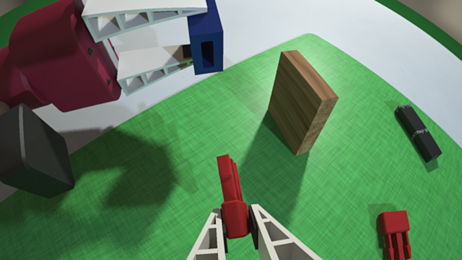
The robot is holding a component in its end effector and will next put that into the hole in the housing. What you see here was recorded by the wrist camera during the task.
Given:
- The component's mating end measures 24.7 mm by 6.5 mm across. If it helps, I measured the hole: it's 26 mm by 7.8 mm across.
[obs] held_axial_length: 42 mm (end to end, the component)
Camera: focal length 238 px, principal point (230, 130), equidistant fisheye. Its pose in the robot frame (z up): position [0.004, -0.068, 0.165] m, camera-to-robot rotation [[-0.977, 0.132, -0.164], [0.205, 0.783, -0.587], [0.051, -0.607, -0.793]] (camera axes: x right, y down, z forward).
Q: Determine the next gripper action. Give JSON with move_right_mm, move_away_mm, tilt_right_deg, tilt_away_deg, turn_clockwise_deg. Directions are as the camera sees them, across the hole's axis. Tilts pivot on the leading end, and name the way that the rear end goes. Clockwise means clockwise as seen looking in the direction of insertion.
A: {"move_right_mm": 0.4, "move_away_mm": -8.5, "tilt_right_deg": 1, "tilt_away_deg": -2, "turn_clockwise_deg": 14}
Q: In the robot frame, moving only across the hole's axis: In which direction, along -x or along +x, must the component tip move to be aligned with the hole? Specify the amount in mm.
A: 0.7 mm +x
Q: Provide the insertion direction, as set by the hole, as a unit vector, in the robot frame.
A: [0.00, -0.98, 0.22]
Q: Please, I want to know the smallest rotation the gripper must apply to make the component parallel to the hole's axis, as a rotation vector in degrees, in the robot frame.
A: [2, 0, 1]
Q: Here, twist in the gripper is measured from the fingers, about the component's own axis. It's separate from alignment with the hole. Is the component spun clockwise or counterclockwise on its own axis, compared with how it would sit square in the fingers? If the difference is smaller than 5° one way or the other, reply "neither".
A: counterclockwise
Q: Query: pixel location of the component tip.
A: (227, 160)
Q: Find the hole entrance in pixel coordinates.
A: (207, 55)
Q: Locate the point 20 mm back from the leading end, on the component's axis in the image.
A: (233, 195)
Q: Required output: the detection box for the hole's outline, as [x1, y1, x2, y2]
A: [200, 40, 214, 68]
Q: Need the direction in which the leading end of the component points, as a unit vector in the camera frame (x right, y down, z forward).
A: [-0.18, -0.91, 0.38]
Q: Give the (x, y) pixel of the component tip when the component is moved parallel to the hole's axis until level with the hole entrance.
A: (208, 63)
